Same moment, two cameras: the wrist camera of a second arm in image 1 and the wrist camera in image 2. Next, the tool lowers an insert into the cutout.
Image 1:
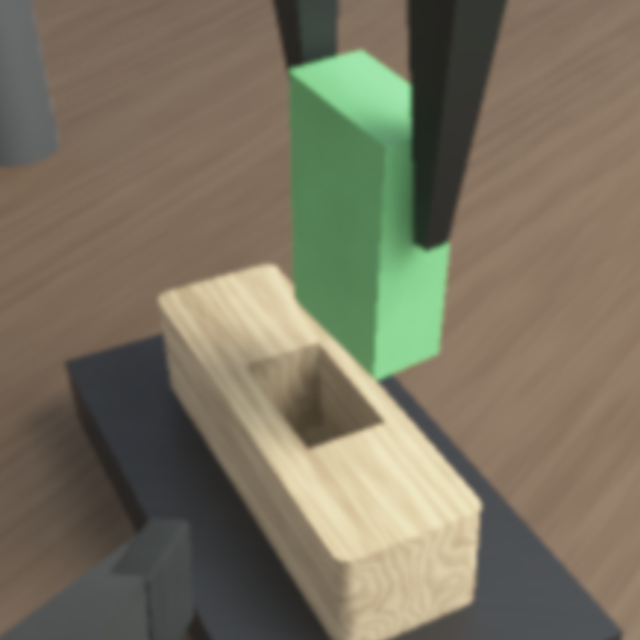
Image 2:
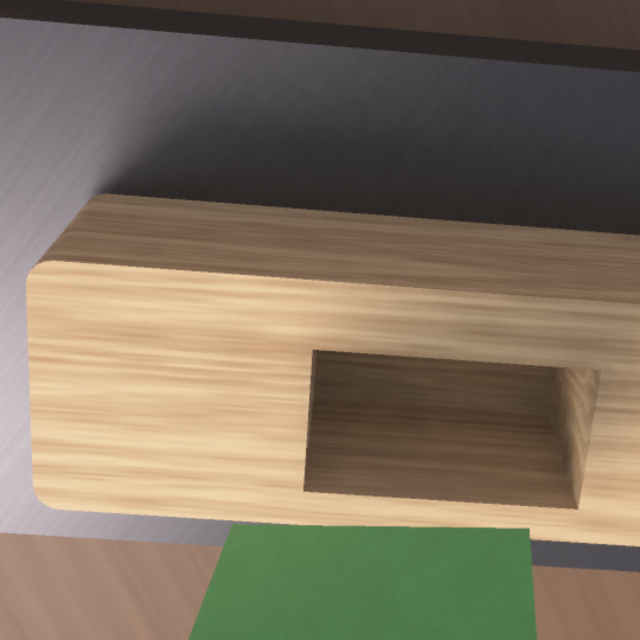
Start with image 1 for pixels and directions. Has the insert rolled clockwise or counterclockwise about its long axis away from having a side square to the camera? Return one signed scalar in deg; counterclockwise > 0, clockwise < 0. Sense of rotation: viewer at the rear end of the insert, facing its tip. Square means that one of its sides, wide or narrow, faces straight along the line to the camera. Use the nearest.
35.4

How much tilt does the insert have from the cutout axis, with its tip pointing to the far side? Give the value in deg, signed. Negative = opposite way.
4.6

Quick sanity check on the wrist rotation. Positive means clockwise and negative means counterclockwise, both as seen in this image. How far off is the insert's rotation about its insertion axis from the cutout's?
-6.5°

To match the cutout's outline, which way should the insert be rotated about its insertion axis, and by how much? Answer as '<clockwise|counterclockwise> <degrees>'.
clockwise 6.5

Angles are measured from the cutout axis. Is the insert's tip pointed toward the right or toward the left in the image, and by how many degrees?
Toward the left, 2.3°

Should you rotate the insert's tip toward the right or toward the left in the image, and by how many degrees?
Toward the right, 2.3°

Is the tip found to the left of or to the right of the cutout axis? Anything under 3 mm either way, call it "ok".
Right

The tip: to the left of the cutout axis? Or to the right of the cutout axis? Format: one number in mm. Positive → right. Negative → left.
15.1

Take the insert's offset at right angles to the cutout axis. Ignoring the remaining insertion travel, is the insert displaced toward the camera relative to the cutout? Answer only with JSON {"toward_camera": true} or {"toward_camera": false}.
{"toward_camera": true}
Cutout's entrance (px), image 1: [313, 392]
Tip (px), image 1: [363, 325]
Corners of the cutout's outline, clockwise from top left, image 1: [244, 364], [318, 341], [386, 422], [307, 450]
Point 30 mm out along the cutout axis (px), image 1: [308, 308]
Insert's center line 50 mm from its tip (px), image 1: [370, 167]
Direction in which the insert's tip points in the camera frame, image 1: [-0.05, 0.71, 0.70]
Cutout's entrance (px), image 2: [449, 432]
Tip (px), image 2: [381, 590]
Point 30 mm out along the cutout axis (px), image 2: [463, 537]
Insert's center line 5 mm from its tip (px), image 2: [378, 612]
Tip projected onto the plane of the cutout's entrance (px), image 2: [380, 494]
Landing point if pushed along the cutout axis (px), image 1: [365, 399]

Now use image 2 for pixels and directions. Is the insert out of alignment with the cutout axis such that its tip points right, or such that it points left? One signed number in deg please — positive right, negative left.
5.1

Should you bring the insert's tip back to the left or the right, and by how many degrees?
The left, 5.1°
